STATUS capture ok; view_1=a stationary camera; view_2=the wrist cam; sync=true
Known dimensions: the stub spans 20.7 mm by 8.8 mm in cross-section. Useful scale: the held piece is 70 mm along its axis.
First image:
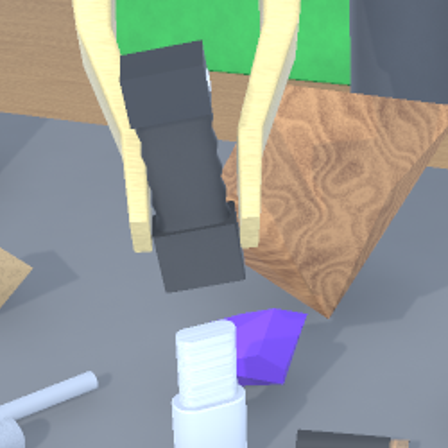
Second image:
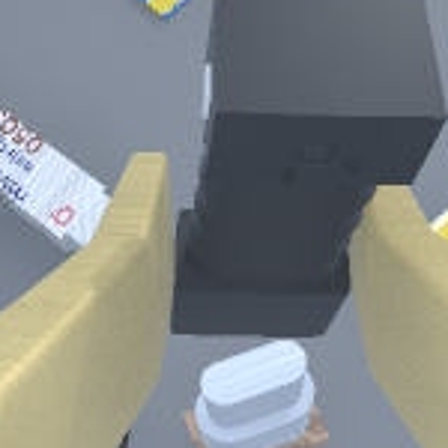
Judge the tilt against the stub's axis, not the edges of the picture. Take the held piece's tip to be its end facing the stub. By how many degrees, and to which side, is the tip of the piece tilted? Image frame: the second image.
8° to the left
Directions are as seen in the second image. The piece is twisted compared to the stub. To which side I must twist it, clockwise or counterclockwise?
Counterclockwise
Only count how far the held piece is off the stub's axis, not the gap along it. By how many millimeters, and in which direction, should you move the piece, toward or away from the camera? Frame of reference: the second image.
7 mm toward the camera
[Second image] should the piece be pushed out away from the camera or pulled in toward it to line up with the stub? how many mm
pulled in toward the camera, 7 mm
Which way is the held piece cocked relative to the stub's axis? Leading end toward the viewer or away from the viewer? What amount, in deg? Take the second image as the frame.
toward, 3 degrees
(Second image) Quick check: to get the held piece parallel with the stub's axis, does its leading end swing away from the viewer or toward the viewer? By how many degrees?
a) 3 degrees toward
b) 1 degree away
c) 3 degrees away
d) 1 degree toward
c
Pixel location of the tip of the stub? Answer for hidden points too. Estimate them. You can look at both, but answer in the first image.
(205, 331)
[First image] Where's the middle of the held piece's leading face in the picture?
(205, 275)
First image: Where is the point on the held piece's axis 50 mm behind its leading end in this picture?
(174, 126)
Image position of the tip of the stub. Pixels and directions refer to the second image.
(253, 372)
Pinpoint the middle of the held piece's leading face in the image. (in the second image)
(247, 299)
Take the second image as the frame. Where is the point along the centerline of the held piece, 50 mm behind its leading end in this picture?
(297, 149)
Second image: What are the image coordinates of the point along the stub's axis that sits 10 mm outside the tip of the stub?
(253, 359)
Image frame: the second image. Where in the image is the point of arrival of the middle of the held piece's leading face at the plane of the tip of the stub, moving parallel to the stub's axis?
(249, 338)
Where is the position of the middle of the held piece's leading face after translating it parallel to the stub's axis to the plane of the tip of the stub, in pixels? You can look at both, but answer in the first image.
(208, 342)
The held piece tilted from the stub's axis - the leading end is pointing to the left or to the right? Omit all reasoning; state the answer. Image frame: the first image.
right
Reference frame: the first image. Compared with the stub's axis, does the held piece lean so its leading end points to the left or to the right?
right
